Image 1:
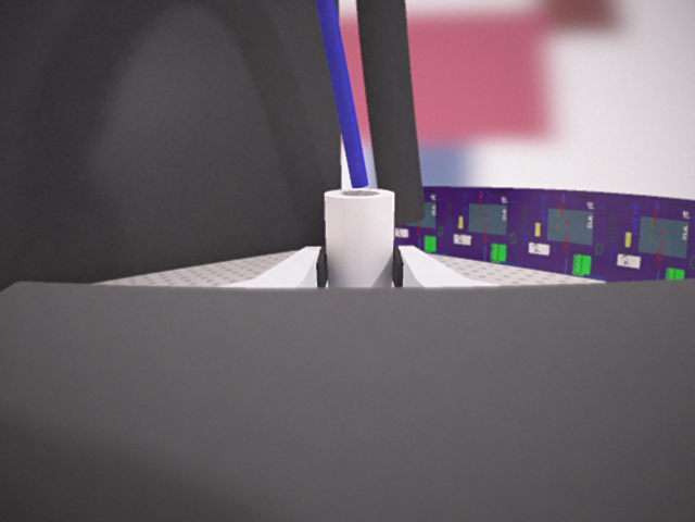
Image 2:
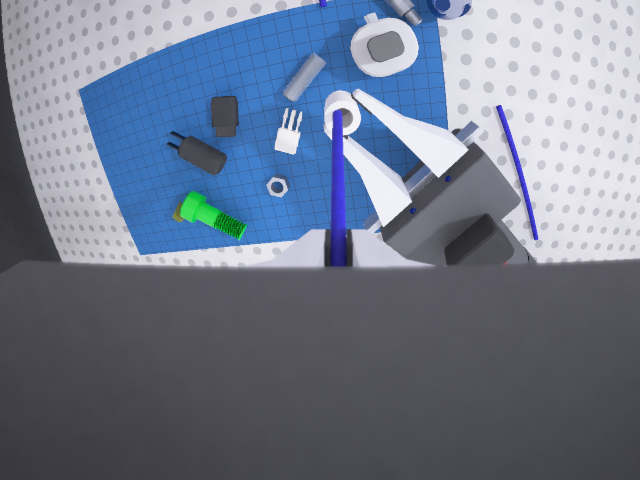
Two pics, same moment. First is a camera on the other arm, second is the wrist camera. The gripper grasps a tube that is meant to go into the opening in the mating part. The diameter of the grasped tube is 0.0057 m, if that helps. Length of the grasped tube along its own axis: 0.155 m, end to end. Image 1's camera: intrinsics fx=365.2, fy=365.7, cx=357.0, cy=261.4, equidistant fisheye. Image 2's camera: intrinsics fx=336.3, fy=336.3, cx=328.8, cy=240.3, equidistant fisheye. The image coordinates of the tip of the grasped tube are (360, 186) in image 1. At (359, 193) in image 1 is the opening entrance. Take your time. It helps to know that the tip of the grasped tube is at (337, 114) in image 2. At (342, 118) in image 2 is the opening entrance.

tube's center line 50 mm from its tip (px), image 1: (331, 32)
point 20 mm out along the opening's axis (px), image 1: (359, 129)
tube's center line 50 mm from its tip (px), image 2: (337, 161)
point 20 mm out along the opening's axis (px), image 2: (344, 127)
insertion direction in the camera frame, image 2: [0.00, -0.59, 0.81]
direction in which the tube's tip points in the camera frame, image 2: [0.01, -0.74, 0.67]
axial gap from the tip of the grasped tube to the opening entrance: 1.7 mm
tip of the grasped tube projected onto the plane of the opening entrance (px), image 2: (337, 113)
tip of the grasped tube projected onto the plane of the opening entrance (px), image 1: (360, 191)
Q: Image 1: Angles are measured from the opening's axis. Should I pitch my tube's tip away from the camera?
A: No.
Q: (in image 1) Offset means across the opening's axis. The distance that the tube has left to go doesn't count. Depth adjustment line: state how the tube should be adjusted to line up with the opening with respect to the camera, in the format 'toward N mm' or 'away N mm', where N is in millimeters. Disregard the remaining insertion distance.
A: toward 4.4 mm
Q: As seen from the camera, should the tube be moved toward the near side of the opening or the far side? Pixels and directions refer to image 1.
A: near
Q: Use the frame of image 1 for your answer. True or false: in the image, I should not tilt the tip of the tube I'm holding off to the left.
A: False
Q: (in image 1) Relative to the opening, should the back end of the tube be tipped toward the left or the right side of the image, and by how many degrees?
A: Toward the right side, 10 degrees
